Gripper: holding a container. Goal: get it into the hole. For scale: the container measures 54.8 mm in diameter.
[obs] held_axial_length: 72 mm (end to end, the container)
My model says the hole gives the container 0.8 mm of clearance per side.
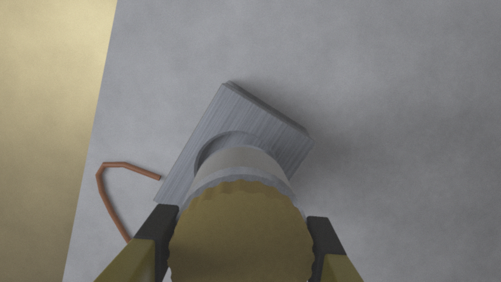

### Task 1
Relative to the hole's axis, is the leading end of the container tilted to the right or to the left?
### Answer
Left
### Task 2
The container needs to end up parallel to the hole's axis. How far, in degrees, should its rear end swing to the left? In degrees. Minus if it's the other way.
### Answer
2.7
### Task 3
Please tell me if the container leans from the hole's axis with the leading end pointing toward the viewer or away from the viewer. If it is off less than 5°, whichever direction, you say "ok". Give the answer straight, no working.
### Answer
ok
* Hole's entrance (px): (236,172)
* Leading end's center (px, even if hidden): (240,188)
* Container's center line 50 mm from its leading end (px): (241,229)
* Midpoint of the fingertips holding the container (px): (241,231)
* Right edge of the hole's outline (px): (275,178)
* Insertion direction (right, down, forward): [0.01, -0.21, 0.98]
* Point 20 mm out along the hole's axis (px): (234,182)
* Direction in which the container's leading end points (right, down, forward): [-0.04, -0.19, 0.98]
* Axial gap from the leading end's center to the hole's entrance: 29.8 mm
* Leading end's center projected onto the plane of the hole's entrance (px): (242,172)
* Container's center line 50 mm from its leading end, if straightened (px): (235,231)
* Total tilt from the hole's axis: 3.0°
